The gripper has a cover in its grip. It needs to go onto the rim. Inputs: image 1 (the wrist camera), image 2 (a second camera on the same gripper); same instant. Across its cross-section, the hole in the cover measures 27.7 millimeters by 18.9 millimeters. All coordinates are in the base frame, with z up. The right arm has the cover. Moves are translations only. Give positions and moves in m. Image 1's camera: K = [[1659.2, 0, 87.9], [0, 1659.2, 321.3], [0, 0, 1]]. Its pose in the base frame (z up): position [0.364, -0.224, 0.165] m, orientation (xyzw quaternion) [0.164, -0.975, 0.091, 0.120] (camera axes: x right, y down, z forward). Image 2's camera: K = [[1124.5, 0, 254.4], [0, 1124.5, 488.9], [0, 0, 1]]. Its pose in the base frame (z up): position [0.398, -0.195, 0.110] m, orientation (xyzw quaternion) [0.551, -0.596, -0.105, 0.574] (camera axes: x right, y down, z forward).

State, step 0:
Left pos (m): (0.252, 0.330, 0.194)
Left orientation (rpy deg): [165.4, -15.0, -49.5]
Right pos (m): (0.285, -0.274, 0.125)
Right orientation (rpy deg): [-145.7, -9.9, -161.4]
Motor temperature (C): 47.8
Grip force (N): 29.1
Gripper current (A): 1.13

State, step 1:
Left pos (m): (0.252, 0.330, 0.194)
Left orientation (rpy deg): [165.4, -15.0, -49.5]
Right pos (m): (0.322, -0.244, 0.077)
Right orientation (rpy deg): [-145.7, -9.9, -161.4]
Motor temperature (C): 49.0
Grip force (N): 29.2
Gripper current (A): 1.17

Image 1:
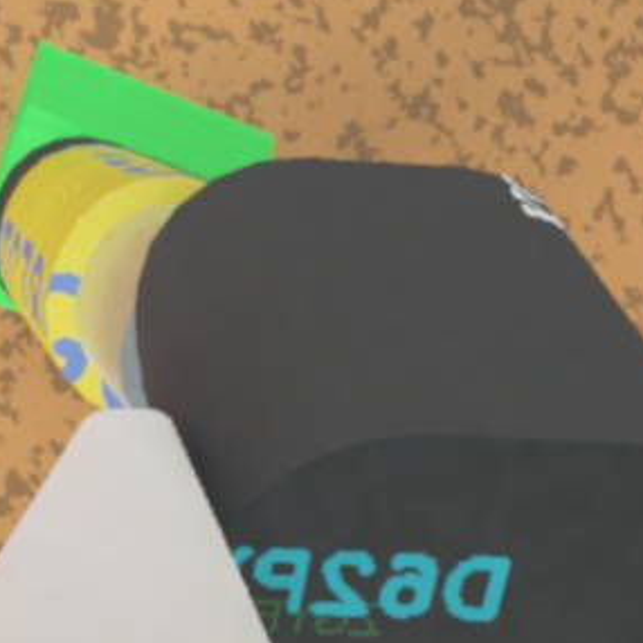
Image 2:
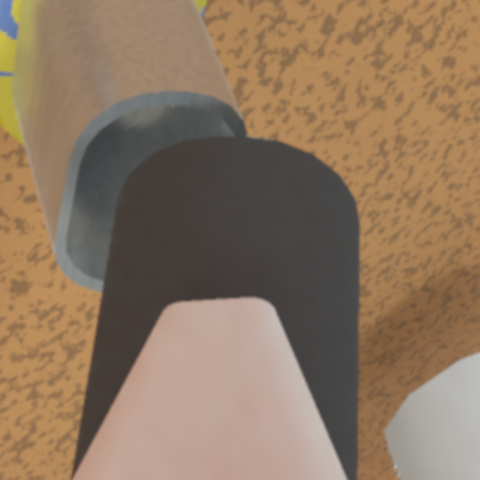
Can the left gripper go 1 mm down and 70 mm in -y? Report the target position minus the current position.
(0.000, -0.070, -0.001)
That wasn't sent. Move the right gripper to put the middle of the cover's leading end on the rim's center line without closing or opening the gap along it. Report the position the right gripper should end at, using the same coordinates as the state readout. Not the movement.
(0.322, -0.237, 0.075)
